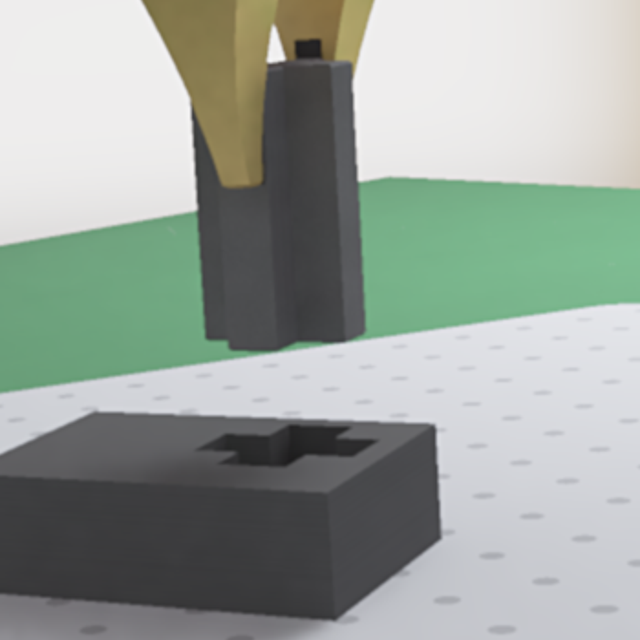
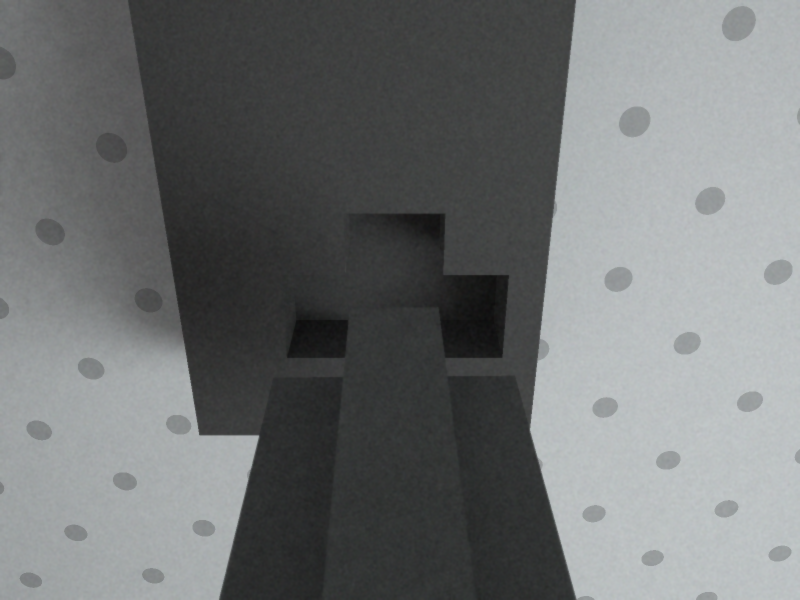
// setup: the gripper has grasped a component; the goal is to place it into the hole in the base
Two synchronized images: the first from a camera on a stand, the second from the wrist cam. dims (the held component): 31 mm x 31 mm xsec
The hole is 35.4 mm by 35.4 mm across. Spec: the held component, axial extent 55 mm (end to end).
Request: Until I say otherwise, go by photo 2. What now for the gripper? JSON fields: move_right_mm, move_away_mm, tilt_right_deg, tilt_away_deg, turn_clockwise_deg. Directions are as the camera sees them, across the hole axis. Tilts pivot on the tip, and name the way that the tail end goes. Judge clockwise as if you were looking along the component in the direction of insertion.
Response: {"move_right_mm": -0.1, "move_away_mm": -1.1, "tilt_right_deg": -1, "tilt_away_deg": 0, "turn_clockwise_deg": 0}
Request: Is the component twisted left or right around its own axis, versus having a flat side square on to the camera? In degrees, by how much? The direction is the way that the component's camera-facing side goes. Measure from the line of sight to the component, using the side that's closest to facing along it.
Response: 0 degrees
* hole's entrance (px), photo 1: (287, 445)
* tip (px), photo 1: (285, 338)
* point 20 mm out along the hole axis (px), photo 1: (280, 349)
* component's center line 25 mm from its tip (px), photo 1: (278, 215)
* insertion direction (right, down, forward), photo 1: [0.07, 0.97, 0.22]
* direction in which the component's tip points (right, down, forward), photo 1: [0.07, 0.98, 0.21]
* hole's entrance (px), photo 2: (394, 317)
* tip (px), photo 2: (394, 407)
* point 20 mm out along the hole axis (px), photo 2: (393, 390)
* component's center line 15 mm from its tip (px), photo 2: (395, 487)
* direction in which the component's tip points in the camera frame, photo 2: [-0.01, -0.47, 0.88]
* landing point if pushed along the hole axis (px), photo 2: (395, 323)
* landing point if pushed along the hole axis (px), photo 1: (292, 445)
